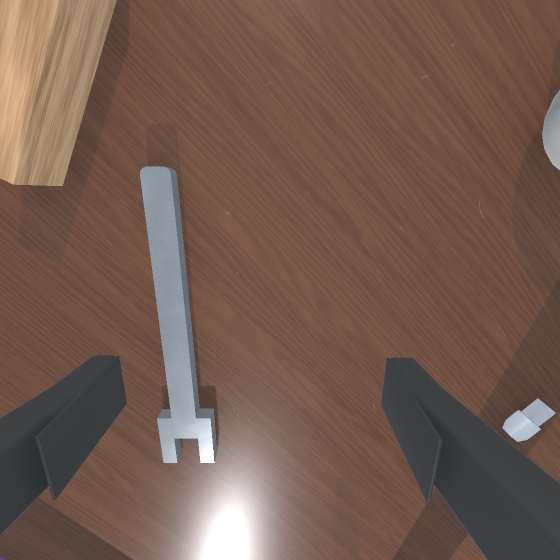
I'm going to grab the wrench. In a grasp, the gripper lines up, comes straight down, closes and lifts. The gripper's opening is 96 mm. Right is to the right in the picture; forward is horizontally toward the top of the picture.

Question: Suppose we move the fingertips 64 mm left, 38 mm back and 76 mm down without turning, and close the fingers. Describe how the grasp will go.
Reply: The fingers miss it, and close on air.
